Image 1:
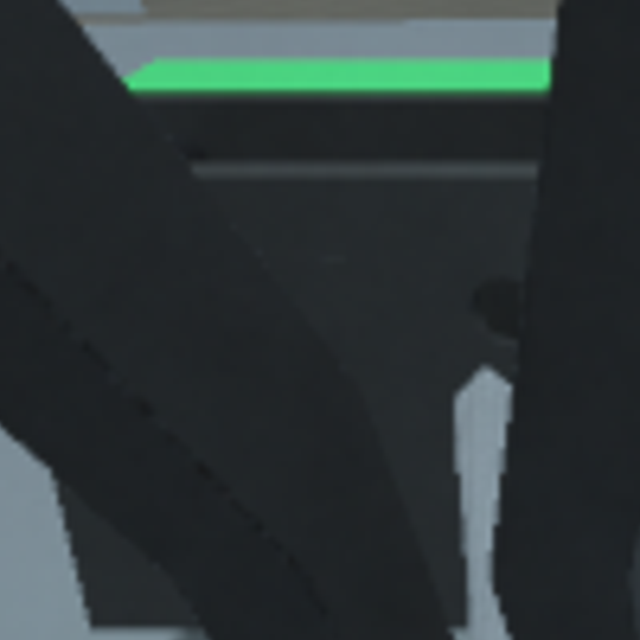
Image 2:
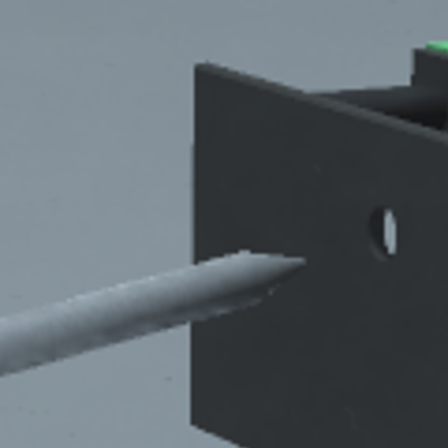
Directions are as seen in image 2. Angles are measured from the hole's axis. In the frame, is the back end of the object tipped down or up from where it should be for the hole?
down
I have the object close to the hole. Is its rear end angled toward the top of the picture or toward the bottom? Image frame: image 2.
Bottom
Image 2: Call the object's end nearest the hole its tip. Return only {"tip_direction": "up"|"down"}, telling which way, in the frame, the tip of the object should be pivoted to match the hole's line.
{"tip_direction": "down"}
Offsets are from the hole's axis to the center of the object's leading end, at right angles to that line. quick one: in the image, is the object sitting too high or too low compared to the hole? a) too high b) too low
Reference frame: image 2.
b
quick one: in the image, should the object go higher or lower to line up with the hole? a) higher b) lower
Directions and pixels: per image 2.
a
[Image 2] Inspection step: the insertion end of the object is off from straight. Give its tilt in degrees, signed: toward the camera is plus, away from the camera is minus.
-14°
